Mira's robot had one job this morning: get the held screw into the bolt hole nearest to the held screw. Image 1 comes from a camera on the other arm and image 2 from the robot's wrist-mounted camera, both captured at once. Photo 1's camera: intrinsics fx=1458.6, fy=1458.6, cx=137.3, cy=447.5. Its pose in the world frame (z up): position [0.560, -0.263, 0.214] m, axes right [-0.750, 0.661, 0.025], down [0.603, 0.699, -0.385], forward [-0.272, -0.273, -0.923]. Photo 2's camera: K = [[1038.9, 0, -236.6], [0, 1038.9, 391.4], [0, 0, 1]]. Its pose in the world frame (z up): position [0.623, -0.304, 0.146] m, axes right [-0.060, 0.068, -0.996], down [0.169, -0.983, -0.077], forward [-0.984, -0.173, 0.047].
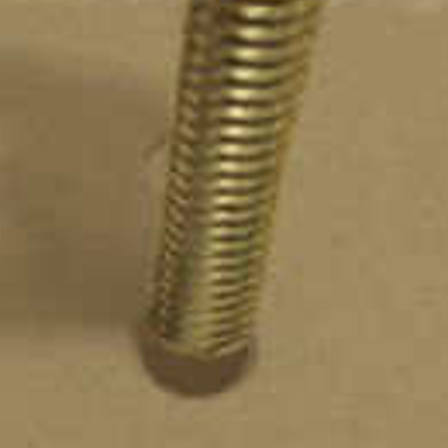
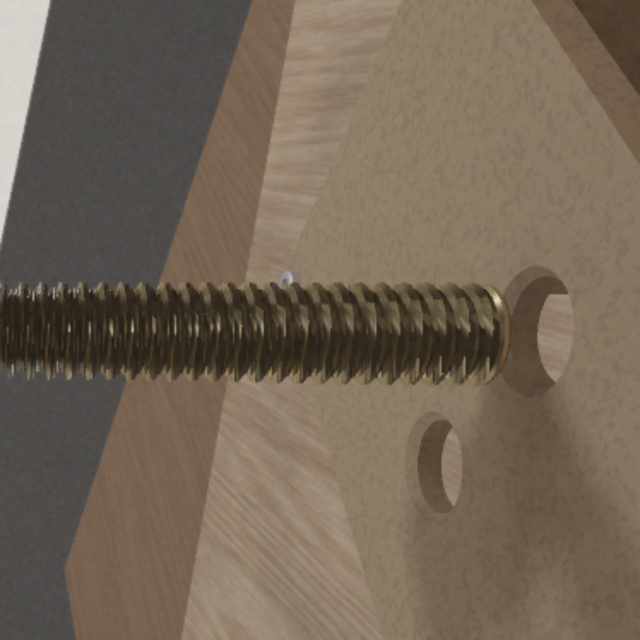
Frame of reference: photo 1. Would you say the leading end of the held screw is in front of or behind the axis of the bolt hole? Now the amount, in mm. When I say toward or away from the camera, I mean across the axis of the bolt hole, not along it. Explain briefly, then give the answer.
Photo 1: leading end at [201, 316], bolt hole at [194, 344]
Photo 2: leading end at [485, 335], bolt hole at [531, 331]
Let g be the gap along the axis, d the offset away from photo 1's camera, and s the offset to the right in photo 1
s ≈ 0.4 mm
In photo 1 it looks 3.2 mm out along the axis: 0.54 g + 0.84 d = 3.2
In photo 2 it looks 4.1 mm out along the axis: 0.87 g + 0.4 d + 0.29 s = 4.1
Solving: g = 4.0 mm, d = 1.2 mm
Final answer: Behind, 1.2 mm

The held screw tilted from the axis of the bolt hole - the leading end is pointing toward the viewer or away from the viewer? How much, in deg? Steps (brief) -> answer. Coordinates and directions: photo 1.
If it were straight, the held screw would be seen about 34° from end-on
It's seen about 36° from end-on
Its rear end leans 36 - 34 = 2° away from the viewer, so its leading end points toward the viewer
Final answer: Toward, 2 degrees

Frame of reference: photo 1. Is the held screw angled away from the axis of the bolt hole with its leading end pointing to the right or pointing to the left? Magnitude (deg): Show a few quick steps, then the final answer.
Leading end at [201, 316]
30 mm back along its center line: [233, 127]
If it were straight, that would be at [222, 136]
The difference has a component of 9.6 px to the right
At about 10.84 px/mm, that's 9.6 / 10.84 = 0.9 mm
Its rear end leans asin(0.9 / 30) = 2° that way, so its leading end points to the left
Final answer: Left, 2 degrees
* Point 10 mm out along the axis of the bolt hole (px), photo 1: [200, 294]
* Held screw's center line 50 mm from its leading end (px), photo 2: [27, 330]
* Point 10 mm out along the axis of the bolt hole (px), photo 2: [434, 330]
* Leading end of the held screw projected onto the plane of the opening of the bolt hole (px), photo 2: [524, 335]
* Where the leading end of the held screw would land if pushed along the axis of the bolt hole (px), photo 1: [199, 335]

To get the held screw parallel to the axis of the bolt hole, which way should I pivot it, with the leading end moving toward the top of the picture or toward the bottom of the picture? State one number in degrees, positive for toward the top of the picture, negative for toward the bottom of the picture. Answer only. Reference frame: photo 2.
0

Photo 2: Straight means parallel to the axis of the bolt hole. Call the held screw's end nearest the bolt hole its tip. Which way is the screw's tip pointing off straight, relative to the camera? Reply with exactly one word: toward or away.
toward
